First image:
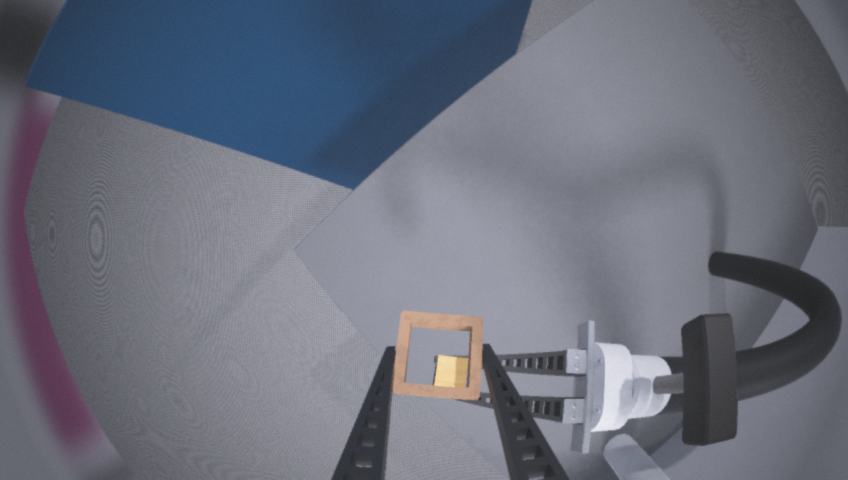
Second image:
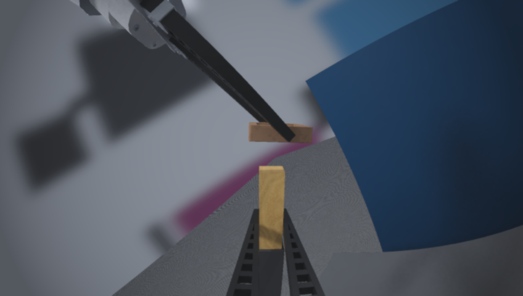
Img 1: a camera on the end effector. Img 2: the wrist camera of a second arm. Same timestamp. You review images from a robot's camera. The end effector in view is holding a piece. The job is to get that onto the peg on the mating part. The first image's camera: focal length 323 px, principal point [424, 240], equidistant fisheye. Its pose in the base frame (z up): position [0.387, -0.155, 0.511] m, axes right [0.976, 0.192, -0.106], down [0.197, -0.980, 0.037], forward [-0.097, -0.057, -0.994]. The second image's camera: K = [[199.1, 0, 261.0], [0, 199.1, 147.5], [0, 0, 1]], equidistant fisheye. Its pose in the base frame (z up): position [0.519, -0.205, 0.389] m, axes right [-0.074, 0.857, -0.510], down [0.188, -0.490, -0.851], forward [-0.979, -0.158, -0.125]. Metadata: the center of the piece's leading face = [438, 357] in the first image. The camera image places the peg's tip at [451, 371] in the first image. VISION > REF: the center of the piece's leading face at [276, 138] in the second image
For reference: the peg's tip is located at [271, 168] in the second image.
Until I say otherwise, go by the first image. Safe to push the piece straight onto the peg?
No. Roll the piece 3° clockwise, as seen from its back end. Move the piece 6.8 mm right and 4.9 mm down in the image. Then push it straight on.
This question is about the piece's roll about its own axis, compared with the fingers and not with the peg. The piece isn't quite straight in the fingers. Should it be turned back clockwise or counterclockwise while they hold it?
It should be turned back counterclockwise, 7 degrees.
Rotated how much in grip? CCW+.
-7°
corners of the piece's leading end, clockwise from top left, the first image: [402, 316], [480, 322], [476, 399], [393, 393]
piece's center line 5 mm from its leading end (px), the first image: [438, 355]
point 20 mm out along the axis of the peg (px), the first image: [453, 367]
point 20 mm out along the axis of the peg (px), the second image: [271, 137]
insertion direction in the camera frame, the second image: [0.00, 0.99, 0.15]
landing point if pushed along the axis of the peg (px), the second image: [276, 166]
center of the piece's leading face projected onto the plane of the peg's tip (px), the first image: [438, 362]
